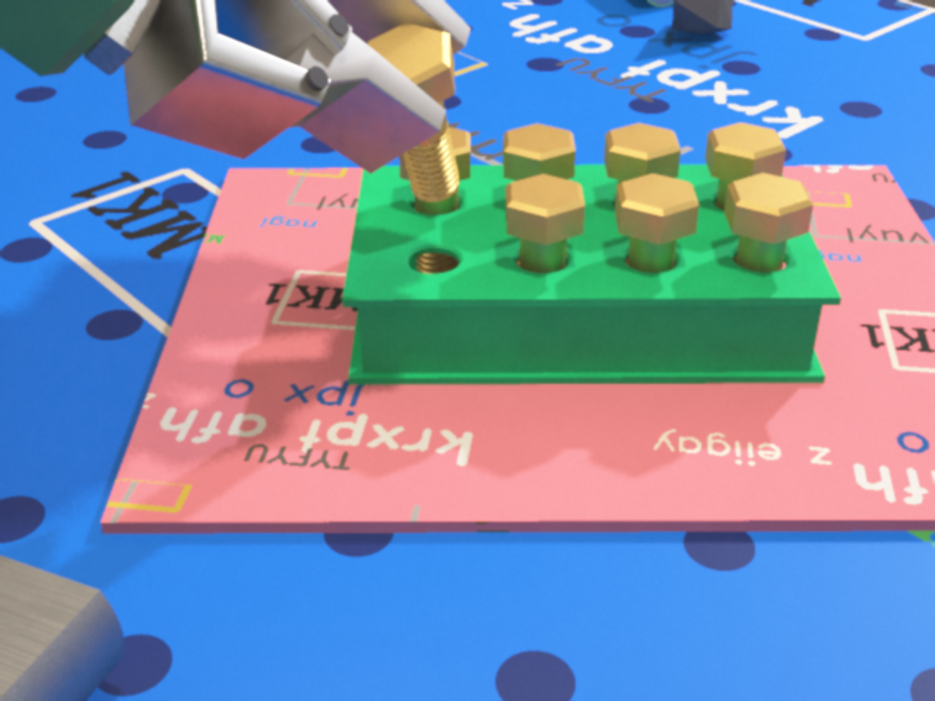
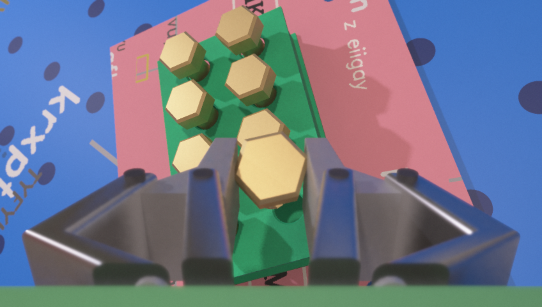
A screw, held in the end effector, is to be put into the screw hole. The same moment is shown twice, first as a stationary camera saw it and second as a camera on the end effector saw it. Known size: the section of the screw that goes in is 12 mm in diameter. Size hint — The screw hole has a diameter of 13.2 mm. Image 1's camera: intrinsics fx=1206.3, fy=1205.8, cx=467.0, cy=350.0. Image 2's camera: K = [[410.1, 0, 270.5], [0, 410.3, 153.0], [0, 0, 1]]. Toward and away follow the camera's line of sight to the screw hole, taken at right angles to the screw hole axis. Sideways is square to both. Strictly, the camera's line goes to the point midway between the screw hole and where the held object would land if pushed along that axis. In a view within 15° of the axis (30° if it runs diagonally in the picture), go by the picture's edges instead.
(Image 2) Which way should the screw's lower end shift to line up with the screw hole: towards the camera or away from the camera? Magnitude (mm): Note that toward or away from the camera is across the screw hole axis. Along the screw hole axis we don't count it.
0.5 mm towards
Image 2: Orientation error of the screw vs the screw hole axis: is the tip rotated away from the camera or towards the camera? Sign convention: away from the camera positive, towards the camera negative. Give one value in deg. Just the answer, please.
+19
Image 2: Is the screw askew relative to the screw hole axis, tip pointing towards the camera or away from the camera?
Away
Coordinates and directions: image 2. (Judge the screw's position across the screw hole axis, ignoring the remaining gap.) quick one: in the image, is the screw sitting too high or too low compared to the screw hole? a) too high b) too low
a
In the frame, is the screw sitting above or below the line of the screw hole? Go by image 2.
Above
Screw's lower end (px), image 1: (435, 185)
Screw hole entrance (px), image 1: (433, 258)
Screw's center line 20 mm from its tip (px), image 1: (422, 125)
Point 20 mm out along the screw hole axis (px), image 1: (432, 187)
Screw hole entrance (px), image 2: (288, 206)
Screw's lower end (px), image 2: (270, 193)
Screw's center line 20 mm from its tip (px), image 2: (270, 182)
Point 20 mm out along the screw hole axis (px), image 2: (271, 196)
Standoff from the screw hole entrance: 20.6 mm
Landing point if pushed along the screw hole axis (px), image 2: (288, 204)
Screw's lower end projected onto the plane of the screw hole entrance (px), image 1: (437, 259)
